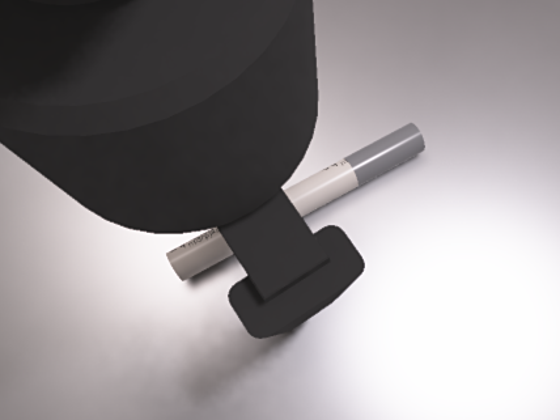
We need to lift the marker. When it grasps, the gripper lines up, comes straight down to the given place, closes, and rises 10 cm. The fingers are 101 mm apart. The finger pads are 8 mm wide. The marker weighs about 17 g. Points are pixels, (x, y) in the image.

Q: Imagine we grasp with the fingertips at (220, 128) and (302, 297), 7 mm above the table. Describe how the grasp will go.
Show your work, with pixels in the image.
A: Way in: clear.
The fingers overlap it by 9 mm from their tips.
Width at the pads: 15 mm
Once gripped, the pads press on it head-on.
Weight: about 17 g
Center of mass: (299, 199), 20 mm horizontally from the middle of where it's gripped
The pads can hold that.
Answer: It's held firmly, and lifts cleanly.
